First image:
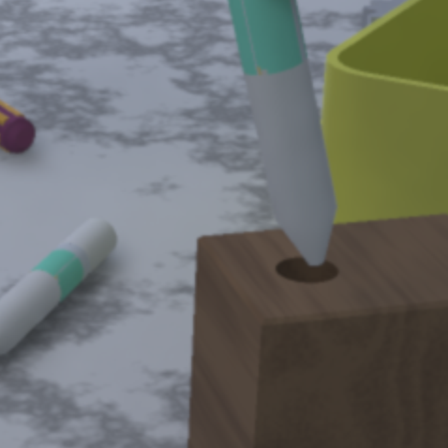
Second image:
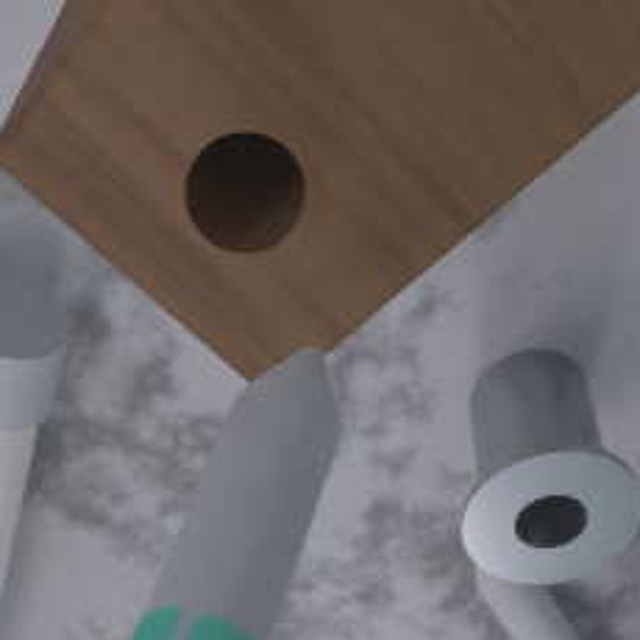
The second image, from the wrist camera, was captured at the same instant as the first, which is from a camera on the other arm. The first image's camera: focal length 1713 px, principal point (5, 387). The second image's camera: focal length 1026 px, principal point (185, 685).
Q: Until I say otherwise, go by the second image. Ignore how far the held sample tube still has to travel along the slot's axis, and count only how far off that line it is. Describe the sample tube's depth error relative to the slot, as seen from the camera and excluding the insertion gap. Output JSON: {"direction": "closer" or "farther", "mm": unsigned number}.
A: {"direction": "farther", "mm": 11}

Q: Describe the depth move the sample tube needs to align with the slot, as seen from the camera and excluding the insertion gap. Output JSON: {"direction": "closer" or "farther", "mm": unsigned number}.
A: {"direction": "closer", "mm": 11}

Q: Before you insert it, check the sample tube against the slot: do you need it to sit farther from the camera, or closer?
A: Closer

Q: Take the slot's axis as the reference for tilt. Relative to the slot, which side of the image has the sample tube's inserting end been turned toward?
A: Right

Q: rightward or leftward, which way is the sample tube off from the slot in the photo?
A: rightward

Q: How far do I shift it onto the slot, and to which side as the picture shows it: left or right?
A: 7 mm to the left

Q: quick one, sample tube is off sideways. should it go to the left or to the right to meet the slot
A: to the left

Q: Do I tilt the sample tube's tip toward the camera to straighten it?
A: No.

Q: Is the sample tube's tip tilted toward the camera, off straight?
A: Yes.

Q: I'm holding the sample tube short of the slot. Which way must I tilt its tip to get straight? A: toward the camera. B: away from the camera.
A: B
